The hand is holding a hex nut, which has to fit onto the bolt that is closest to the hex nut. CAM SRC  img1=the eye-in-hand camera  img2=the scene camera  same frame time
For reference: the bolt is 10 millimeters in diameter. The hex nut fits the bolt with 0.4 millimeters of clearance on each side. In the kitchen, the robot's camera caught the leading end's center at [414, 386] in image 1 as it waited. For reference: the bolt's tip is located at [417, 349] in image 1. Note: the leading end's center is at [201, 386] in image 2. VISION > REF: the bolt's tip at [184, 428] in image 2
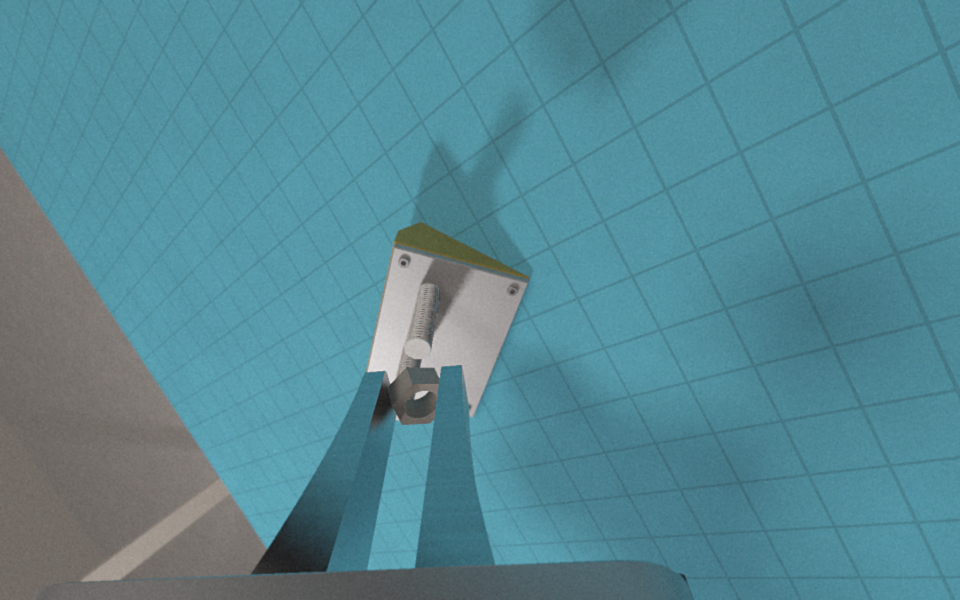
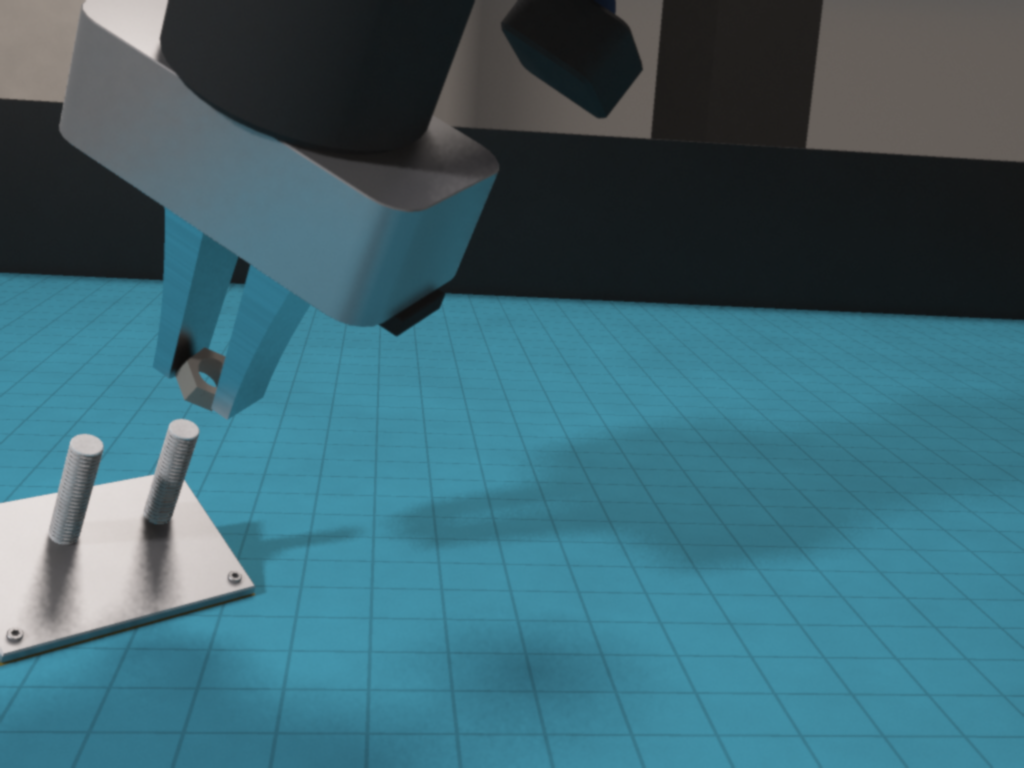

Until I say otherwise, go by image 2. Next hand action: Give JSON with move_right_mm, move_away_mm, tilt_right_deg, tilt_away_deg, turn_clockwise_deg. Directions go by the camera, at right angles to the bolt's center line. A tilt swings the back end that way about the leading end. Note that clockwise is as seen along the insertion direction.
{"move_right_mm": -1.0, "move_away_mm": 1.1, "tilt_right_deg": -17, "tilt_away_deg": 13, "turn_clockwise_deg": 0}
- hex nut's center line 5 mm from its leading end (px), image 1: [418, 397]
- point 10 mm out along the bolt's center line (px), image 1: [414, 367]
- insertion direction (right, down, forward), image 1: [0.02, -0.53, 0.85]
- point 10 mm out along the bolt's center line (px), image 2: [192, 405]
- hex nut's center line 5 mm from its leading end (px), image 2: [208, 378]
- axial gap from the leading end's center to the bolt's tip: 19.1 mm
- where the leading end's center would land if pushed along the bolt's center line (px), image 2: [187, 431]
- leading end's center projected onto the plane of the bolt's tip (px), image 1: [421, 349]

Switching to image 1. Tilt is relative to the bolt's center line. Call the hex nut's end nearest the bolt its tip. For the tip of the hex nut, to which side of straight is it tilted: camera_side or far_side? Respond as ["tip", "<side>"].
["tip", "far_side"]

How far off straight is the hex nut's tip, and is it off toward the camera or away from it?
5°, away from the camera
